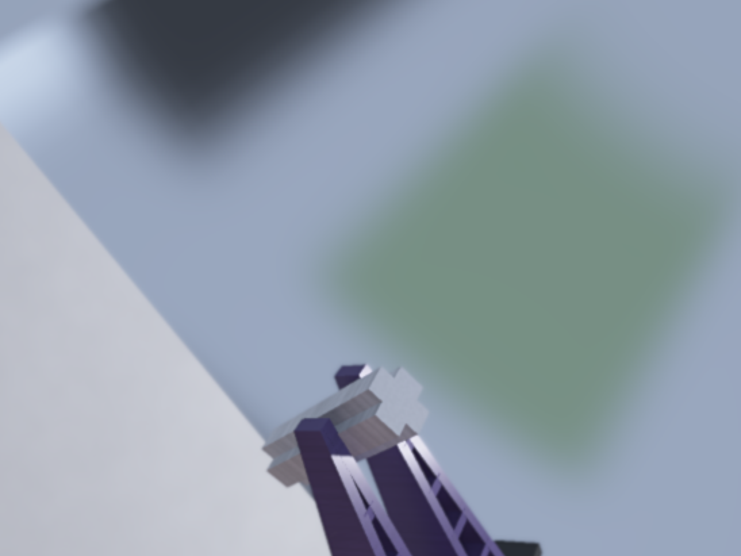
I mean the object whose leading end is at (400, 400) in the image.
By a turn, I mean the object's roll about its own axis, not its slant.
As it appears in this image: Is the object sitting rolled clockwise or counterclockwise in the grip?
Counterclockwise
